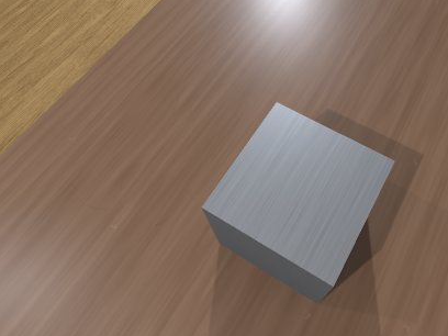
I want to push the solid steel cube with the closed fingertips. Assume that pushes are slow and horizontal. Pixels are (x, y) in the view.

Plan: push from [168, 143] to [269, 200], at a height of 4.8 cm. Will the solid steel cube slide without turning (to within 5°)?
No.
